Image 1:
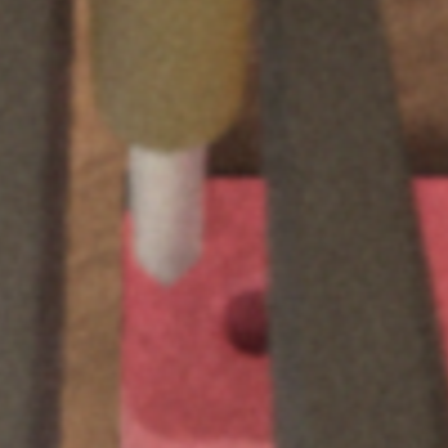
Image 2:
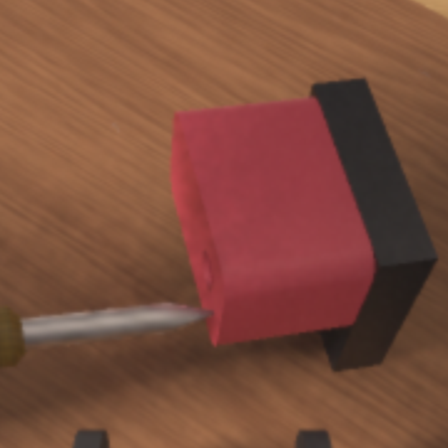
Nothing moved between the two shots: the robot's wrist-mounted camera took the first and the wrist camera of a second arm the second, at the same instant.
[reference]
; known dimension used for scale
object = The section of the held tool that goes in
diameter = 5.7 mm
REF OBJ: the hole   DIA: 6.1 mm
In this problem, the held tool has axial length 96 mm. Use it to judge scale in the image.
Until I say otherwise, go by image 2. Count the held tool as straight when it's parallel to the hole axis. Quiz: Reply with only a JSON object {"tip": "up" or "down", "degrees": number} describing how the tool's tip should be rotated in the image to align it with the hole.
{"tip": "up", "degrees": 1.9}
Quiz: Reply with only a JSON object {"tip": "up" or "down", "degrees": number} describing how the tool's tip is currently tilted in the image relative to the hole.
{"tip": "down", "degrees": 1.9}
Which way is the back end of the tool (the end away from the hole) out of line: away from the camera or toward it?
Toward it
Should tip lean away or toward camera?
toward
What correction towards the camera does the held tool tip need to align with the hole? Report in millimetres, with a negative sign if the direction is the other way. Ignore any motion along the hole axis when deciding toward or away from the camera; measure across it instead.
-1.5
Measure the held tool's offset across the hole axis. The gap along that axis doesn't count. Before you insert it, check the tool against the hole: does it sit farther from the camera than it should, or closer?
Closer
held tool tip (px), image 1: (166,282)
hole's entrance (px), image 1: (257,318)
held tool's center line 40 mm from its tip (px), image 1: (166,67)
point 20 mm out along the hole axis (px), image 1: (267,202)
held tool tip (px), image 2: (214,312)
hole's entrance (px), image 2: (207,270)
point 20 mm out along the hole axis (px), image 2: (101,285)
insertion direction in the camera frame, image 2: [0.97, -0.16, 0.16]
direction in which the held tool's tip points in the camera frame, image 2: [0.96, -0.14, 0.23]
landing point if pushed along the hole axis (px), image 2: (214,312)
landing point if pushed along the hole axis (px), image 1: (166,283)
